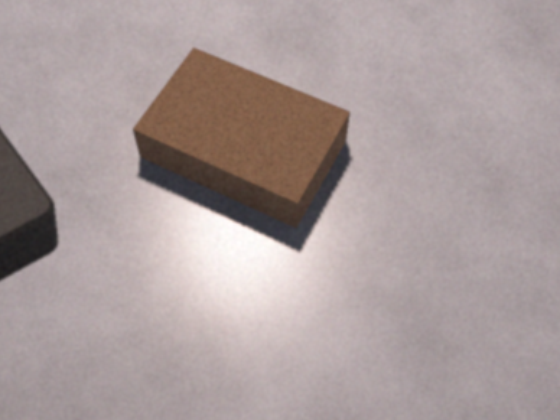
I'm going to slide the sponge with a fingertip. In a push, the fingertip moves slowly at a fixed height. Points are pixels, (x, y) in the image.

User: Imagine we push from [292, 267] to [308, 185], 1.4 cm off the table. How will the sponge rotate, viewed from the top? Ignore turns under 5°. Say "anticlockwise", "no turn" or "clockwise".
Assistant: anticlockwise
